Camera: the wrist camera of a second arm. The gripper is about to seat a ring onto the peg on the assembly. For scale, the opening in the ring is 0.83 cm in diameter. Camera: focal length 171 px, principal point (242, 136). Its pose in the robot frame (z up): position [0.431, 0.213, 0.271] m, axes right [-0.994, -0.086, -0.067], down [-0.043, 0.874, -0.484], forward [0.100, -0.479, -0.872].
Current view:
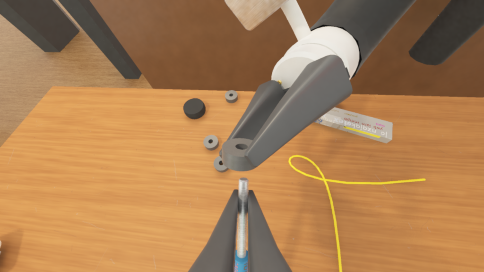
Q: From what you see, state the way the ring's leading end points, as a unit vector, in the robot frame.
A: [0.06, 0.60, -0.80]
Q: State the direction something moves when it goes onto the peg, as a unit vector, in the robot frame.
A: [0.00, 0.77, -0.64]
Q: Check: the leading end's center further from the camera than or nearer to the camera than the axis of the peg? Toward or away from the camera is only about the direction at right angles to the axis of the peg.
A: further
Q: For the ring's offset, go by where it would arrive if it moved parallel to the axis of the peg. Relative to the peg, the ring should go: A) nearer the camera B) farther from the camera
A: A
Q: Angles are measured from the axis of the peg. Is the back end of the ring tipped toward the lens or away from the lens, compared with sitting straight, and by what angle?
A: Toward the lens, 14°
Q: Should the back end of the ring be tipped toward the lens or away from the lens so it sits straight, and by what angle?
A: Away from the lens, 14°
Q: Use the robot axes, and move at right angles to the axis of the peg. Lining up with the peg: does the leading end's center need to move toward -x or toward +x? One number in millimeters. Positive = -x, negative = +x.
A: 2.8
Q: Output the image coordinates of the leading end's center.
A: (240, 160)
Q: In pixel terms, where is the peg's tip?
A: (243, 179)
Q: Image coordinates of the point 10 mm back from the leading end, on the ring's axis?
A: (241, 147)
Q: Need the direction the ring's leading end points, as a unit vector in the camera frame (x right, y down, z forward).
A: [-0.05, 0.91, 0.41]
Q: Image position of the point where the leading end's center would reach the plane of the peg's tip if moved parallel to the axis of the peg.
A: (240, 175)
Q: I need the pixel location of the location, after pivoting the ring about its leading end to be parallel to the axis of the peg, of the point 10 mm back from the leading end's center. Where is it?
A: (241, 146)
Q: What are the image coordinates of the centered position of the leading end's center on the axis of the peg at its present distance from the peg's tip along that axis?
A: (244, 163)
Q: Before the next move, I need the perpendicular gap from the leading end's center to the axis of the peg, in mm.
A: 6.4 mm
